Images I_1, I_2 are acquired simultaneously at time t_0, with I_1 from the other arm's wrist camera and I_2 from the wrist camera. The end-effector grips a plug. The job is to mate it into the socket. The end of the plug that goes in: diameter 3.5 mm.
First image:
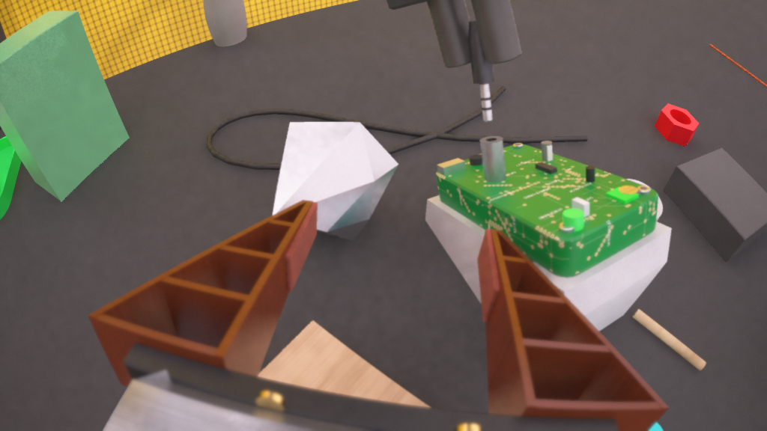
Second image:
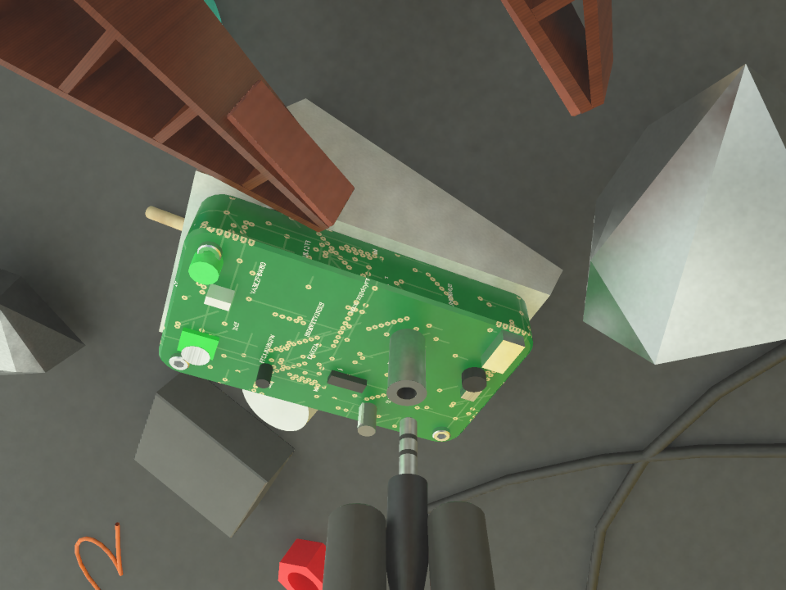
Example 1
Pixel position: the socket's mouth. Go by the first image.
(491, 139)
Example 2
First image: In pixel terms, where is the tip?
(488, 121)
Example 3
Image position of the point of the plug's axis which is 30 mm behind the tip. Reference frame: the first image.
(478, 37)
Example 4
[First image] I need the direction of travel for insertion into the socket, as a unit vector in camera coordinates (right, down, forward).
[0.18, 0.89, 0.41]
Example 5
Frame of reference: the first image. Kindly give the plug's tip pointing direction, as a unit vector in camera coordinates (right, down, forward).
[0.16, 0.91, 0.39]
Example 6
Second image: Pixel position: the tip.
(408, 420)
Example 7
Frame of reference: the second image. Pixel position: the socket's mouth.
(406, 393)
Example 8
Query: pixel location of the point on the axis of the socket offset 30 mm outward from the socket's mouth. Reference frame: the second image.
(404, 528)
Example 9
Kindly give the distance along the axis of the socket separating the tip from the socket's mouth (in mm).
7 mm
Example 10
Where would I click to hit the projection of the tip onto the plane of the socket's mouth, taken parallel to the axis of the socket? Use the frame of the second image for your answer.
(408, 393)
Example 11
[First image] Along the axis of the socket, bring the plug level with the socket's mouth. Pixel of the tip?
(490, 139)
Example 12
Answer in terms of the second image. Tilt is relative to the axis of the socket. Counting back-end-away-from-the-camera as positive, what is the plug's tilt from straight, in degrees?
2.1 degrees
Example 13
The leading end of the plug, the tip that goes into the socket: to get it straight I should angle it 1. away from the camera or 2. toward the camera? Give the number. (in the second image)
1
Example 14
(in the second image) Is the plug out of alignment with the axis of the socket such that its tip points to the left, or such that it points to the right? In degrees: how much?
0.0°
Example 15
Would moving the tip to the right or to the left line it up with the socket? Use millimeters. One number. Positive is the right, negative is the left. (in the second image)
0
